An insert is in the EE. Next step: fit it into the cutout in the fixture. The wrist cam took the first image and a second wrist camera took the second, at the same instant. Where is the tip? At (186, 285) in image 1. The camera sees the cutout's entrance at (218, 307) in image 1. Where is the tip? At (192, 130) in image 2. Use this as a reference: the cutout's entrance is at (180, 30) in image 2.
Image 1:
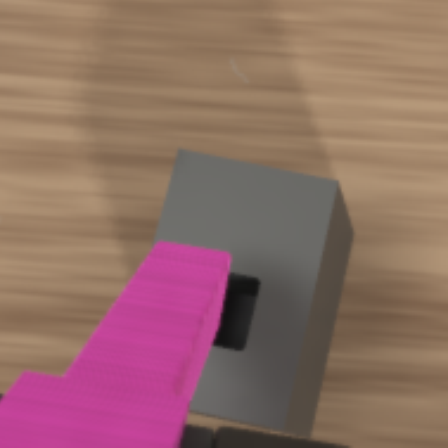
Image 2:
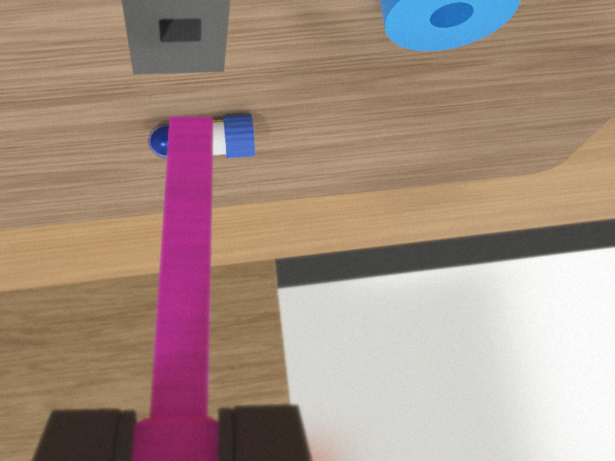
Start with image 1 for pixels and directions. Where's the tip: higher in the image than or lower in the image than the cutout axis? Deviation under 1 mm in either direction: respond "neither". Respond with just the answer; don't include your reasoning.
neither

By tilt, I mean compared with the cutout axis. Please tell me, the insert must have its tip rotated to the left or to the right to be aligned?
To the right.

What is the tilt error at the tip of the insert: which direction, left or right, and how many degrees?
Left, 3°

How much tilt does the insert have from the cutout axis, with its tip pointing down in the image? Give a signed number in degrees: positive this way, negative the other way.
-18

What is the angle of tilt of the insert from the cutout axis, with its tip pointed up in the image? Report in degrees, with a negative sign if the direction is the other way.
+18
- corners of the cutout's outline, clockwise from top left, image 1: (193, 264), (261, 278), (244, 352), (174, 337)
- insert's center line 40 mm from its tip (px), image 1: (127, 400)
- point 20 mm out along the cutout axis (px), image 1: (194, 287)
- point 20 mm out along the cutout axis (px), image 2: (188, 126)
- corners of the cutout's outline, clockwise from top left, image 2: (158, 19), (201, 18), (201, 41), (160, 42)
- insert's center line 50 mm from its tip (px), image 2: (180, 393)
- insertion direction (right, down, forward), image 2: [-0.12, -0.95, 0.27]
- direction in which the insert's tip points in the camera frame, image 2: [-0.06, -0.83, 0.55]
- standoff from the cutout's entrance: 2.10 cm
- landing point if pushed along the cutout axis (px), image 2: (183, 30)
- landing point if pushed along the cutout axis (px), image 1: (213, 307)
